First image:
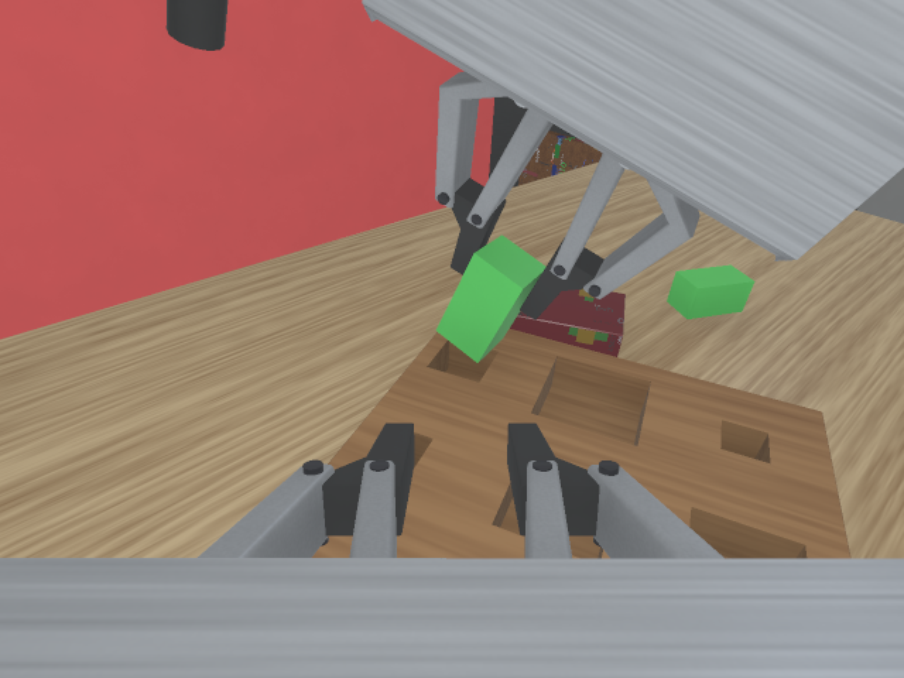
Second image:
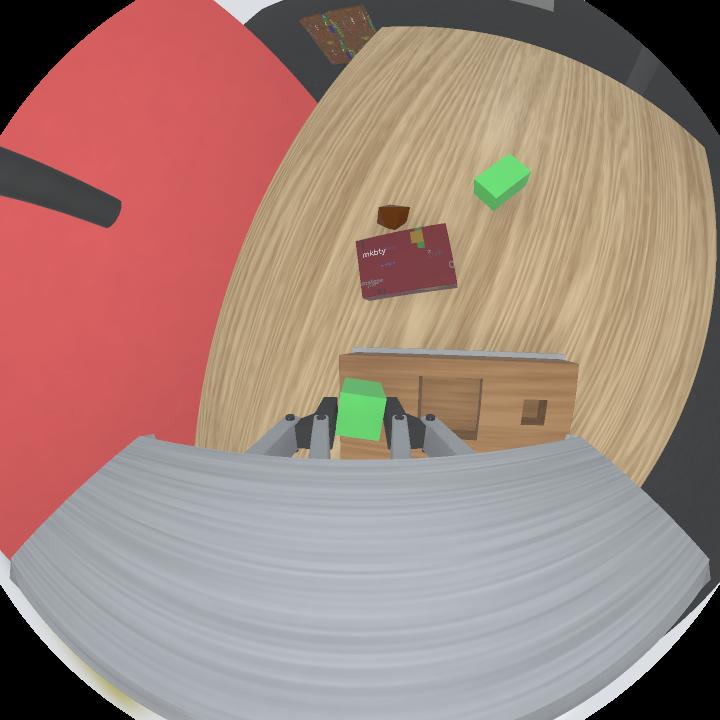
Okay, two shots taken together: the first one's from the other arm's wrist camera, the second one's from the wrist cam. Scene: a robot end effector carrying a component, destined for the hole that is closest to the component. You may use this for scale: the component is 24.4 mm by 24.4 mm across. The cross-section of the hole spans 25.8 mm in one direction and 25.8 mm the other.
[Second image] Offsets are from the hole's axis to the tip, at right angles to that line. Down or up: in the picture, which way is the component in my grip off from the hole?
up
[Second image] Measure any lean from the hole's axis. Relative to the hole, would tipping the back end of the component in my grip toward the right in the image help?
No
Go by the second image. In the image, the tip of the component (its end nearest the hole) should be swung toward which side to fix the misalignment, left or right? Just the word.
right
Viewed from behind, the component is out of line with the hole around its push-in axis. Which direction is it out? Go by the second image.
Clockwise
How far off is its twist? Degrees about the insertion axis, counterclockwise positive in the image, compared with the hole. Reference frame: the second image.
-8.6
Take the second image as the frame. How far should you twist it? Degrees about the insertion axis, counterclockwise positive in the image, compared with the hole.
+8.6
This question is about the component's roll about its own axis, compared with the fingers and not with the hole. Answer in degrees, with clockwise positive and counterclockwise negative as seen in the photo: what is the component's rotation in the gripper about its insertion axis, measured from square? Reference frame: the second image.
+8.6°
